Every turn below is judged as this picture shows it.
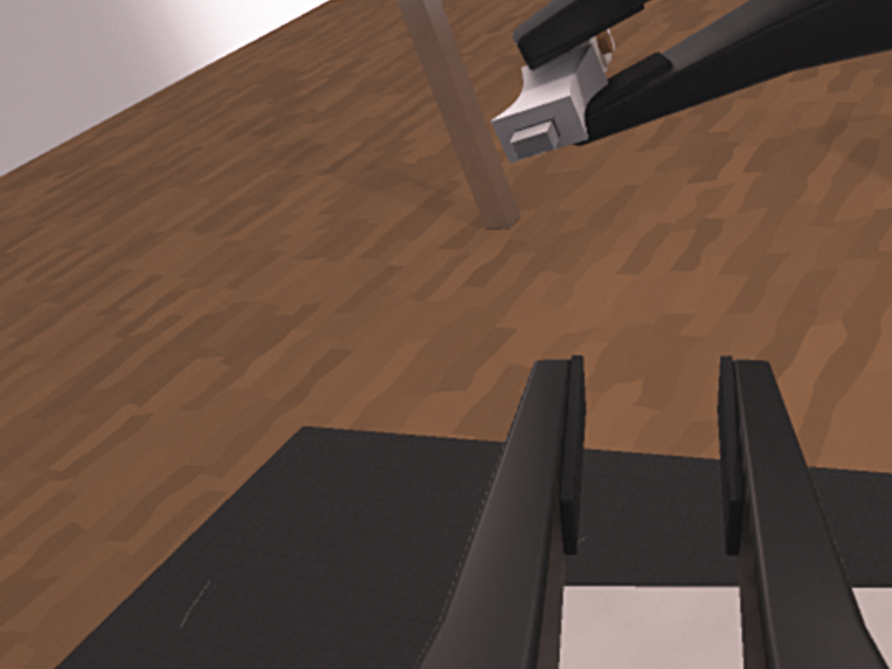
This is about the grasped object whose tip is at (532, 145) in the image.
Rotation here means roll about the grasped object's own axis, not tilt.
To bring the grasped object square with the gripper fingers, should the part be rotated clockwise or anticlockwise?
anticlockwise
